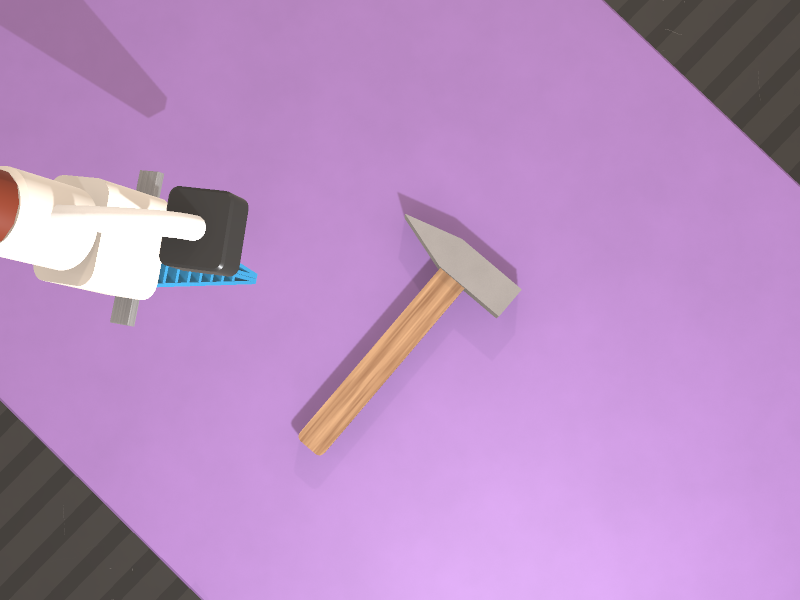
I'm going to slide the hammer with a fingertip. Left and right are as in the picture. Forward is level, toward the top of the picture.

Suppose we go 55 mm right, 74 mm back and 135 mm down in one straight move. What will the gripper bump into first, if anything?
Nothing
